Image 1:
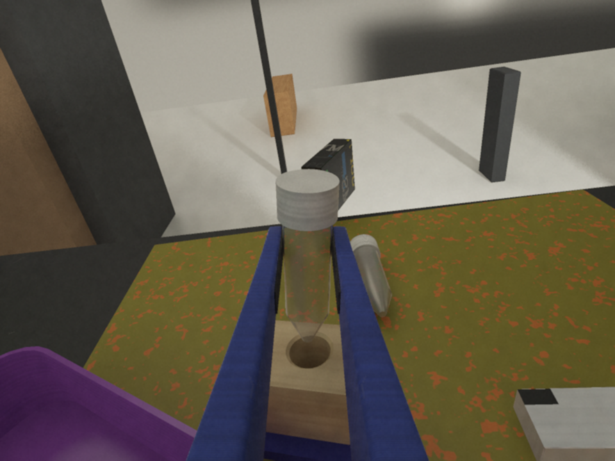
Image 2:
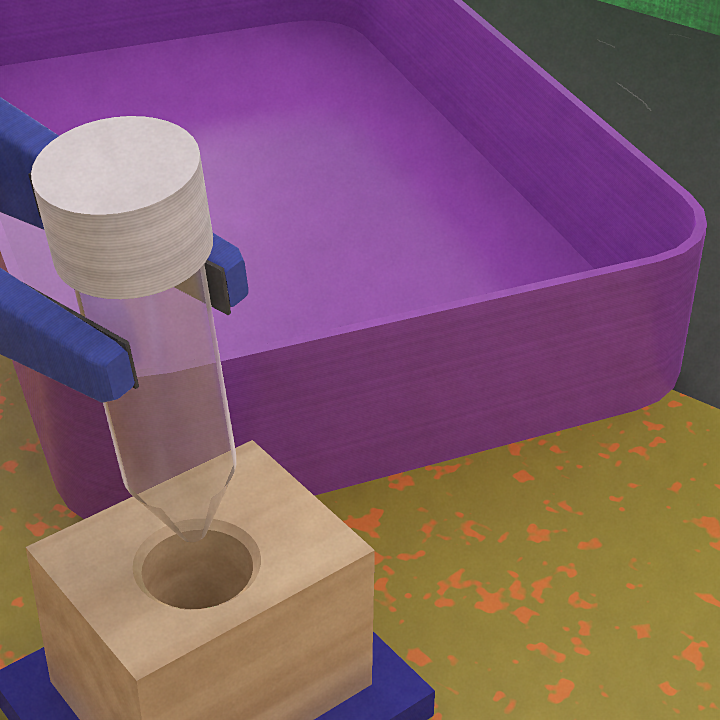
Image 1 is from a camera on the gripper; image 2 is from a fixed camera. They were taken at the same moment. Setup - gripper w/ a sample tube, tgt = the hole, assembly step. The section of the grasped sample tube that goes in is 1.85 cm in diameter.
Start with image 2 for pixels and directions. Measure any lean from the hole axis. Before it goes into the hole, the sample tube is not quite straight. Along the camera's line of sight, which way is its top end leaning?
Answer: Toward the camera

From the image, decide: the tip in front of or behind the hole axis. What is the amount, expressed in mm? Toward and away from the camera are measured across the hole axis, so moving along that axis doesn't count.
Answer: 0 mm

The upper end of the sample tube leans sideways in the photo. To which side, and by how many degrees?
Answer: Left, 5°
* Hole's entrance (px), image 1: (309, 349)
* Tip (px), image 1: (307, 338)
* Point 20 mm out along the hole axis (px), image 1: (303, 316)
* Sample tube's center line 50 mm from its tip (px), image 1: (307, 242)
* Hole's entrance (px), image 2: (197, 562)
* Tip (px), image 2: (193, 531)
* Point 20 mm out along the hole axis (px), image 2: (189, 474)
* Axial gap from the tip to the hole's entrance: 7 mm
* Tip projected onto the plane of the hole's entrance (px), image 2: (195, 561)
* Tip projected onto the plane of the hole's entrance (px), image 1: (309, 349)
